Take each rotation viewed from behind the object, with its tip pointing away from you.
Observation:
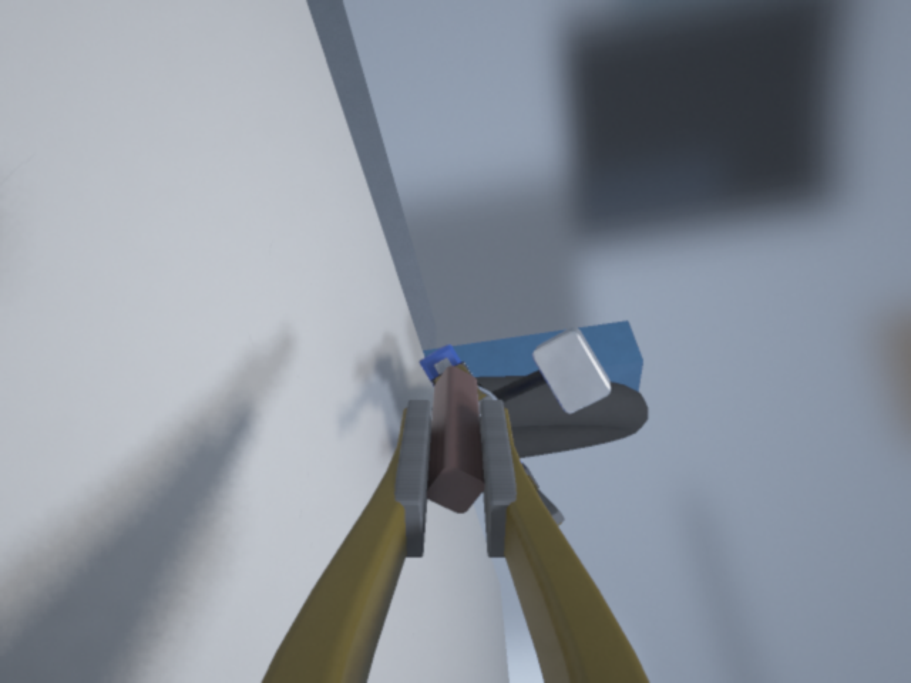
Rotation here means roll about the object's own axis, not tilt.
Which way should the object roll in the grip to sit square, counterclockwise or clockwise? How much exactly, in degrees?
Counterclockwise, 31°
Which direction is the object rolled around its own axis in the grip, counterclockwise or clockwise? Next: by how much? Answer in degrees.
Clockwise, 31°
